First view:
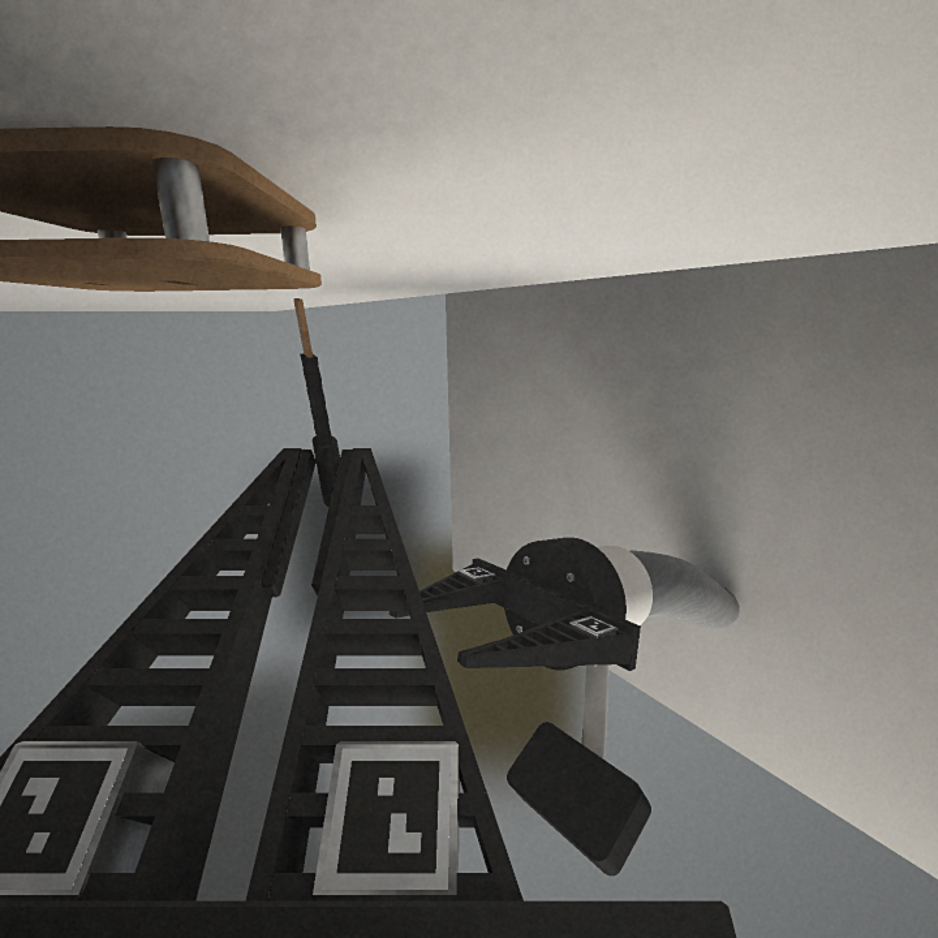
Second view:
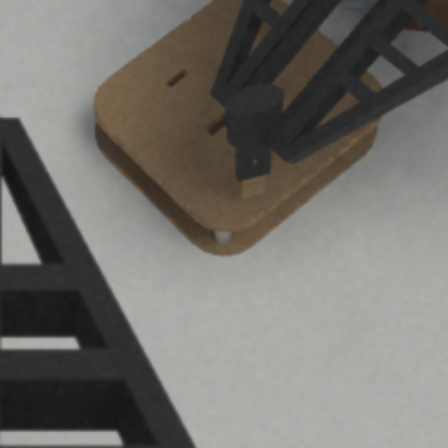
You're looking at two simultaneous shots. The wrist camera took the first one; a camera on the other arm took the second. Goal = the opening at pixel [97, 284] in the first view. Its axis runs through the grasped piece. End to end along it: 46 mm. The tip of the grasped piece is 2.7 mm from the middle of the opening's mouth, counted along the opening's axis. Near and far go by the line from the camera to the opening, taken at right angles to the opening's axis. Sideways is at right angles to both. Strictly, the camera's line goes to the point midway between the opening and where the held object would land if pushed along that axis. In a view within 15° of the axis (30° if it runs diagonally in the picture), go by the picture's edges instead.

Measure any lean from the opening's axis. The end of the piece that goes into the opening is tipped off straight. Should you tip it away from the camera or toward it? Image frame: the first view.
away
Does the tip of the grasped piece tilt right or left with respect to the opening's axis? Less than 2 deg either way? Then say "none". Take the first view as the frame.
Left
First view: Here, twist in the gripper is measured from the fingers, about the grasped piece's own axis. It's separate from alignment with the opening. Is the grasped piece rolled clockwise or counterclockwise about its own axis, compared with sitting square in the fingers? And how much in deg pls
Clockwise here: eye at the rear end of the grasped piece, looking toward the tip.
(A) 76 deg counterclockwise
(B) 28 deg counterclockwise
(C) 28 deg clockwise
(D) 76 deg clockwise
C
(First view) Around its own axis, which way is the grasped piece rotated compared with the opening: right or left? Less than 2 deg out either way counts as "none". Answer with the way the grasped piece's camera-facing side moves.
Right
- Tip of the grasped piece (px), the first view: (297, 298)
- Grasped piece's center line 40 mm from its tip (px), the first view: (331, 478)
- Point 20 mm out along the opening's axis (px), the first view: (119, 393)
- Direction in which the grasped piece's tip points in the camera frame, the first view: [-0.06, -0.91, -0.41]
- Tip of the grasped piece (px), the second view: (252, 193)
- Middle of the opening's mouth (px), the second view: (177, 78)
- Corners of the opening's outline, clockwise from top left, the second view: (166, 82), (184, 69), (189, 73), (170, 87)
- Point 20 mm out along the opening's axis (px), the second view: (180, 25)
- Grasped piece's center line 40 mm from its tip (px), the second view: (254, 113)
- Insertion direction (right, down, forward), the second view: [0.08, 0.50, 0.86]
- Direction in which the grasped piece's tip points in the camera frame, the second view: [0.16, 0.38, 0.91]
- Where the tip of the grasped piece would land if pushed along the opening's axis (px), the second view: (251, 199)
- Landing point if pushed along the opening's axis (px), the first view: (296, 284)
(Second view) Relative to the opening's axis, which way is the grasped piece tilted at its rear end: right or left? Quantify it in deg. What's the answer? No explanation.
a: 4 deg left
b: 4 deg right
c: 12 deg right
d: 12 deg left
a
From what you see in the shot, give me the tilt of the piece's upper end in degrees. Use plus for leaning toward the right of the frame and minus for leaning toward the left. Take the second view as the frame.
-4°
